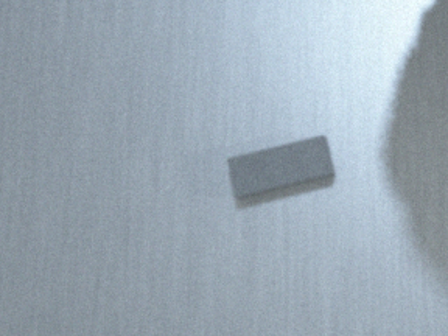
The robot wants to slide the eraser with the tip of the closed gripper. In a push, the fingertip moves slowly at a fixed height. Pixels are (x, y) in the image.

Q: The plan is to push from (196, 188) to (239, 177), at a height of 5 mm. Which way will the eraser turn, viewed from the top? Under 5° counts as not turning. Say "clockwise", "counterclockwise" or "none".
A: none

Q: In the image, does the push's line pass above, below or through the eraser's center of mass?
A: Through it

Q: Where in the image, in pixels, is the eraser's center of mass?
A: (282, 167)
